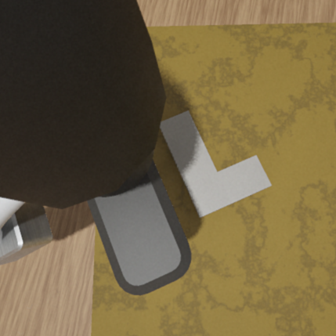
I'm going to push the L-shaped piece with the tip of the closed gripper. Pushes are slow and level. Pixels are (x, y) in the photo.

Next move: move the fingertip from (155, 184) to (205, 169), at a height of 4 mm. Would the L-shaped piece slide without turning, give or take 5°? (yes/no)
yes
